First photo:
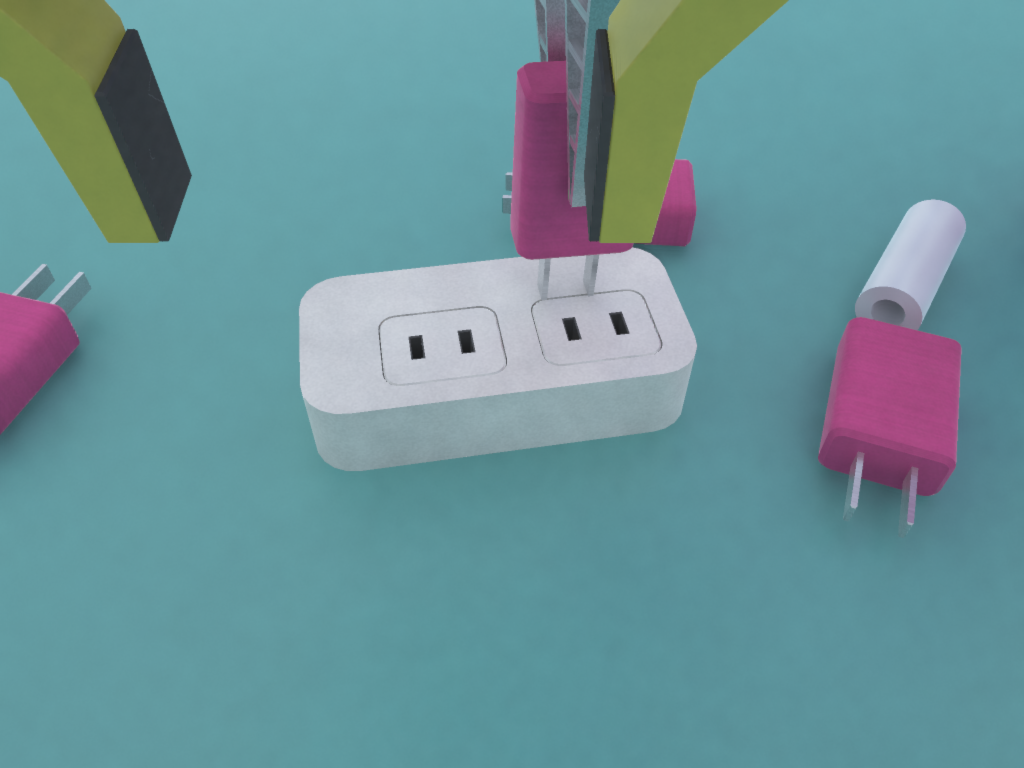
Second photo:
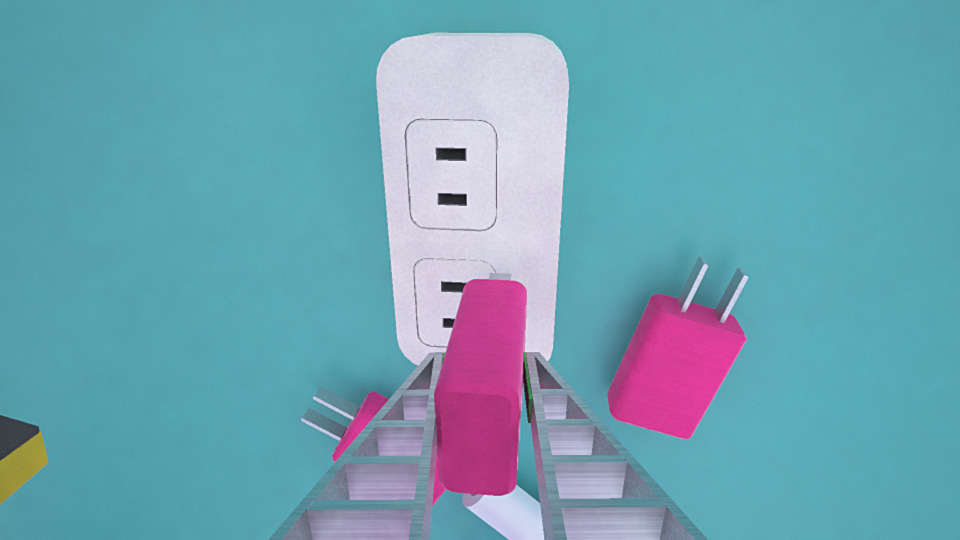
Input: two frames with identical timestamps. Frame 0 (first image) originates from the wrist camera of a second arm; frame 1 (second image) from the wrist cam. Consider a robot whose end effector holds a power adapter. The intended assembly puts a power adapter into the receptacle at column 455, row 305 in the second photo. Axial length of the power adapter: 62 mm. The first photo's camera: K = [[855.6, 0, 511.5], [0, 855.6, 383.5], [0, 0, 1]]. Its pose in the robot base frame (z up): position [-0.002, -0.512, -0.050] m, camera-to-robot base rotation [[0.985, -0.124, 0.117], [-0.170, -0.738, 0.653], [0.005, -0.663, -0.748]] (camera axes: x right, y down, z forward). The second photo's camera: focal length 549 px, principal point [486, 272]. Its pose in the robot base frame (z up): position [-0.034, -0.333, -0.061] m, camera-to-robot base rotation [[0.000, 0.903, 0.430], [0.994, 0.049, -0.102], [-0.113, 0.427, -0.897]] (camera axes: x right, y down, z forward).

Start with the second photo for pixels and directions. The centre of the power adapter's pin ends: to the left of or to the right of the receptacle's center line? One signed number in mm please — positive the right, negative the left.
12.3

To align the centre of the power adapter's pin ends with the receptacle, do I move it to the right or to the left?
left

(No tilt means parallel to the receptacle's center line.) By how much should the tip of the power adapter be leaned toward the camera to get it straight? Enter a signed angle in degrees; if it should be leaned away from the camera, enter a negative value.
-1.8°

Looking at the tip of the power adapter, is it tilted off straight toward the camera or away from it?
Toward

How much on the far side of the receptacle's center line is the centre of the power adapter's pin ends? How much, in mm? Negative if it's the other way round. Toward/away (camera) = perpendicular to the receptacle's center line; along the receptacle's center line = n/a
-8.3

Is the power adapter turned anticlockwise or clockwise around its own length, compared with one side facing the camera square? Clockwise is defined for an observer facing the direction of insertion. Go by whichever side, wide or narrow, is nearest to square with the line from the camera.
anticlockwise

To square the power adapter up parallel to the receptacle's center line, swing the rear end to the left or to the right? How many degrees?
1.1 degrees left
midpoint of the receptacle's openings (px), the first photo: [595, 326]
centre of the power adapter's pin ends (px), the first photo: [565, 291]
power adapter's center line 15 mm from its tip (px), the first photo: [569, 247]
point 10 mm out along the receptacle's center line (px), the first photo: [598, 297]
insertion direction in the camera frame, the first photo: [-0.01, 0.66, 0.75]
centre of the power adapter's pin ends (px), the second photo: [500, 293]
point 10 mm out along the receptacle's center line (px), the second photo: [449, 322]
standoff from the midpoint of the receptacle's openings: 0.4 mm
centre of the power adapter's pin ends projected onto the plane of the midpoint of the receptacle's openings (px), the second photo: [500, 293]
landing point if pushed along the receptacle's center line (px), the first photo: [565, 292]
